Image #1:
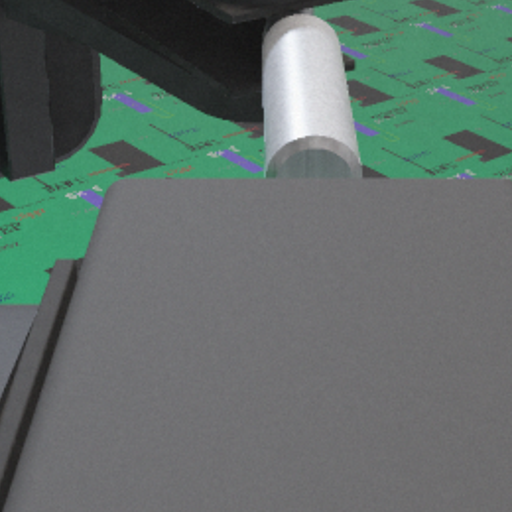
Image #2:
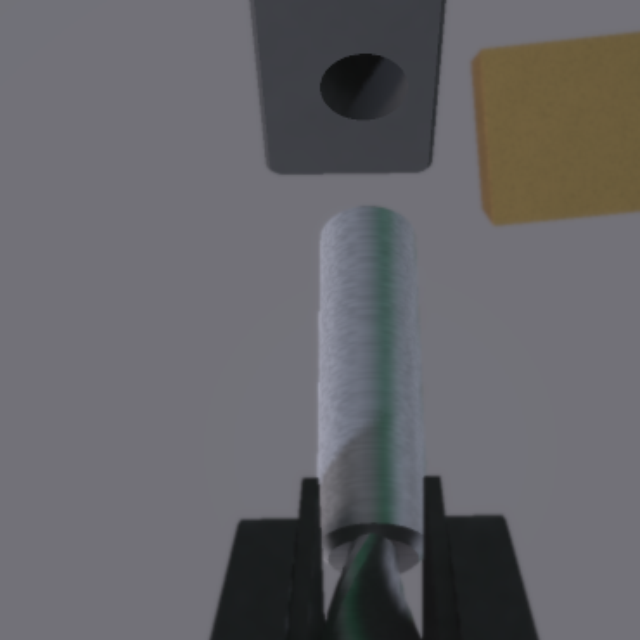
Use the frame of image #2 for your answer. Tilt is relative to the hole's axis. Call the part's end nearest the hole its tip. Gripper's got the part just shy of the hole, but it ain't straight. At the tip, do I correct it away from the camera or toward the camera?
Toward
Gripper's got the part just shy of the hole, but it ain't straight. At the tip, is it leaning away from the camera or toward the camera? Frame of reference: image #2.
Away
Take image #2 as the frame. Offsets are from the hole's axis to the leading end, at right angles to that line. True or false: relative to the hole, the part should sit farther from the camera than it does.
True
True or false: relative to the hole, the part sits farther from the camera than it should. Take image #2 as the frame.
False
